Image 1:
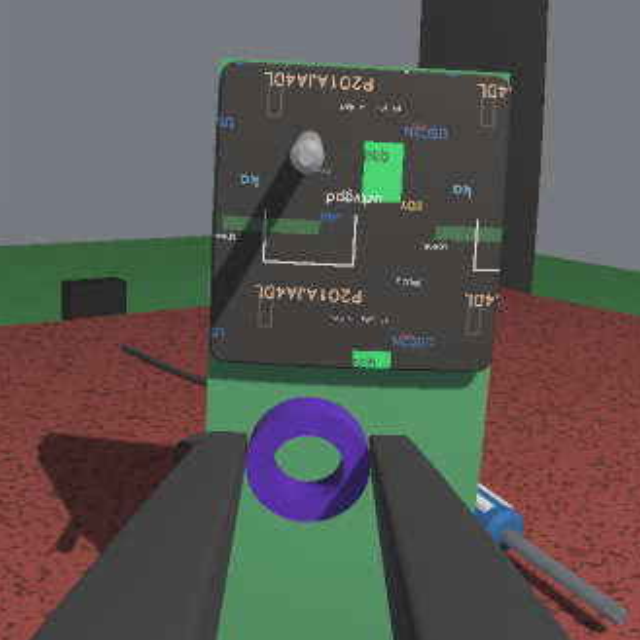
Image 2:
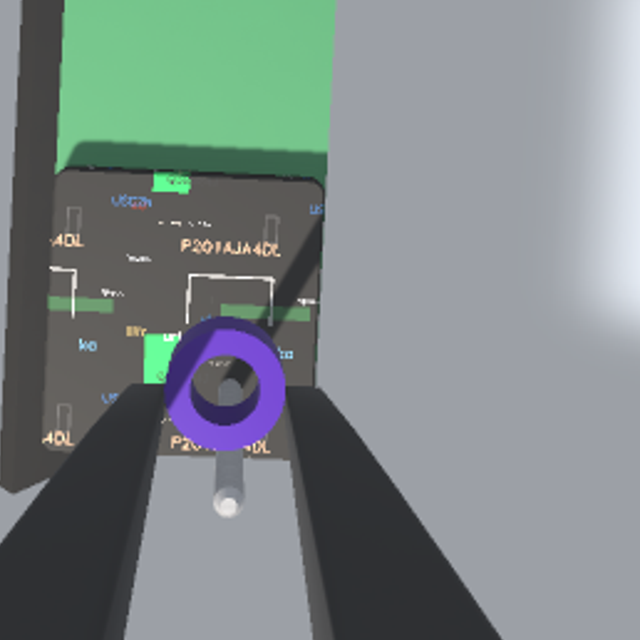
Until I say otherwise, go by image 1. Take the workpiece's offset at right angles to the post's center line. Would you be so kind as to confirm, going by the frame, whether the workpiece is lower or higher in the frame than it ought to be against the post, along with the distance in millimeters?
Lower, 43.9 mm
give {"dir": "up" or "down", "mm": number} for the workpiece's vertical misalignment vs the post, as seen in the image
{"dir": "down", "mm": 43.9}
